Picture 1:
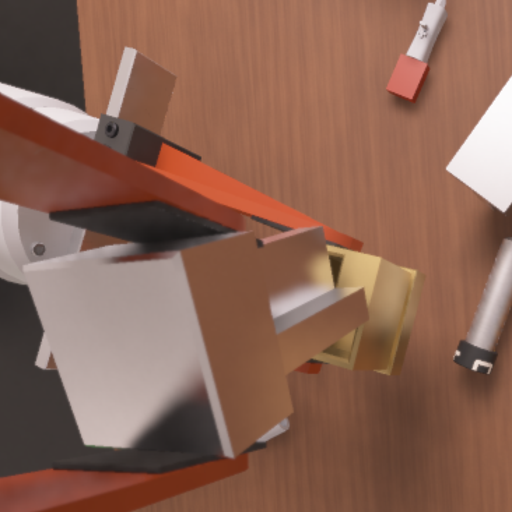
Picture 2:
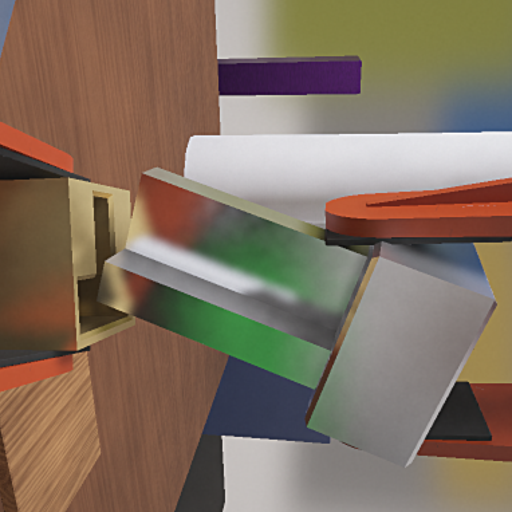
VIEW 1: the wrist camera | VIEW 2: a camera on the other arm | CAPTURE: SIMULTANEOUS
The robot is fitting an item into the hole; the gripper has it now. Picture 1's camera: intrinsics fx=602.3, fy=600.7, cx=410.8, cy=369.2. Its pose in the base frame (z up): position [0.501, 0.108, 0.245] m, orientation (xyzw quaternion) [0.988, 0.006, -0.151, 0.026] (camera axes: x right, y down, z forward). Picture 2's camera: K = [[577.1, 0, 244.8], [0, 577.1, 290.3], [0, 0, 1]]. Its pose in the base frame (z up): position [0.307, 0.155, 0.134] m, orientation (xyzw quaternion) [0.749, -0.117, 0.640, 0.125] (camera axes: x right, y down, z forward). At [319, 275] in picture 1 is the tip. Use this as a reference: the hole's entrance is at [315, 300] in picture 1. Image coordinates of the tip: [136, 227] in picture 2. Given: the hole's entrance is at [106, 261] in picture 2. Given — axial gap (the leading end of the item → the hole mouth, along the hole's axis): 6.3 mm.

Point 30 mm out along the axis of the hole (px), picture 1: [261, 287]
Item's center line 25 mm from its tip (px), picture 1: [268, 297]
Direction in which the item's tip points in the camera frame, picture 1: [0.37, -0.36, 0.86]
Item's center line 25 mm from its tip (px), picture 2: [241, 267]
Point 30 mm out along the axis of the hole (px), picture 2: [241, 258]
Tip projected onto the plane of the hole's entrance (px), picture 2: [109, 228]
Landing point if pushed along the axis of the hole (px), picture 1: [328, 278]
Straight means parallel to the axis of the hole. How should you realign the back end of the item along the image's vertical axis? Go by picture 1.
Tilt it up
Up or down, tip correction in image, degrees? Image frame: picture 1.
Down 22°
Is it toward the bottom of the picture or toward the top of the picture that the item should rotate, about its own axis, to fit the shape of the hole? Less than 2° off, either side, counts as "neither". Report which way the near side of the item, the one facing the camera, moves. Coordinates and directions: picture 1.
Down
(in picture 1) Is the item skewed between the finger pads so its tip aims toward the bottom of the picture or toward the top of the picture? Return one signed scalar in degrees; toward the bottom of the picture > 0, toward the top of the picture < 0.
-21
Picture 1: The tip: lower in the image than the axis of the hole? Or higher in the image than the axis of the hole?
Higher
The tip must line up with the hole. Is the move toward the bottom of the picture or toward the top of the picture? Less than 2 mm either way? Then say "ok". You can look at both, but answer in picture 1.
Down
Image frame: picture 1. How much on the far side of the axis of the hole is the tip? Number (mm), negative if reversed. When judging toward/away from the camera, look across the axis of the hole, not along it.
-2.2
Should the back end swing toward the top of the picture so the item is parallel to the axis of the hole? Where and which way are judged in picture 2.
Yes
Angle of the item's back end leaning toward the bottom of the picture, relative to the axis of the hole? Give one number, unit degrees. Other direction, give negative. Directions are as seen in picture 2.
+22
